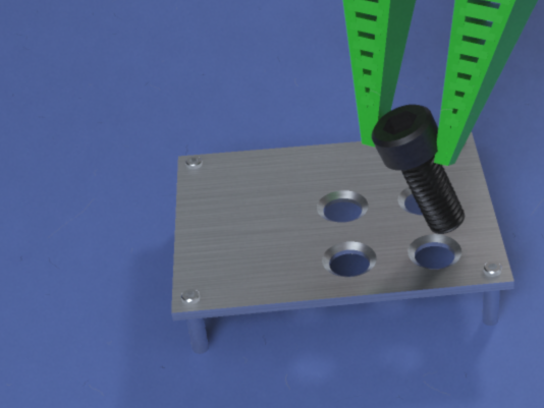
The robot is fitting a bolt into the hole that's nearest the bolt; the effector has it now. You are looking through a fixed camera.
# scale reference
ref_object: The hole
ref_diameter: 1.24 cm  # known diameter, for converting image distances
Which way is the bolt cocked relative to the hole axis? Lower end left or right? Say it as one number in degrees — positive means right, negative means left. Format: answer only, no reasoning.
21
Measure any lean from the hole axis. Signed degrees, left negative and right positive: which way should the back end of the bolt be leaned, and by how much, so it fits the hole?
+21°
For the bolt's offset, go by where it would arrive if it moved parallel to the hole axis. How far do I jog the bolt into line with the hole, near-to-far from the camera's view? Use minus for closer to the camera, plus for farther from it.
-7.2 mm
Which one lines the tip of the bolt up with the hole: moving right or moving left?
Left
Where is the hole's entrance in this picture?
[434, 251]
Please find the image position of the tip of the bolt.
[447, 221]
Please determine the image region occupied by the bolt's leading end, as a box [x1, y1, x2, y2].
[429, 208, 465, 234]
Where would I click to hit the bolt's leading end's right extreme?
[465, 216]
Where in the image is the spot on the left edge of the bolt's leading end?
[429, 226]
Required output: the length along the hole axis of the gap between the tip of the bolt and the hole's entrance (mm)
5.9
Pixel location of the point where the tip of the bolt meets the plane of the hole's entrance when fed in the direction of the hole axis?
[447, 236]
